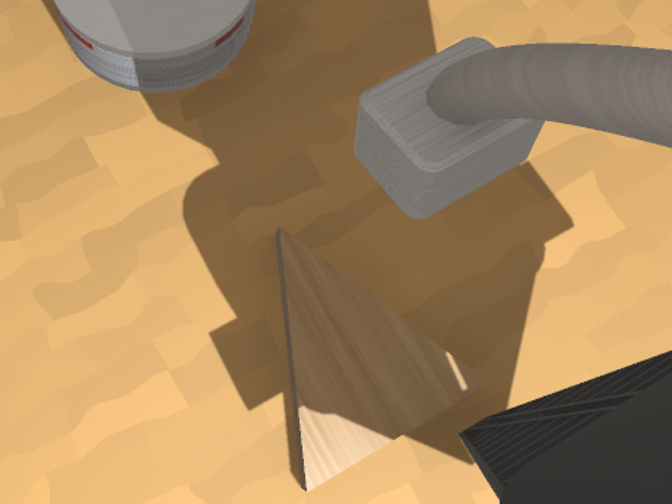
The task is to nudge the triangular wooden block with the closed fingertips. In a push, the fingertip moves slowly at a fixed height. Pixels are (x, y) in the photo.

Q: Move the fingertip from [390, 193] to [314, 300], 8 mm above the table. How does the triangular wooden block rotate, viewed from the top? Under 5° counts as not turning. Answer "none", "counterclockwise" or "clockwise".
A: counterclockwise
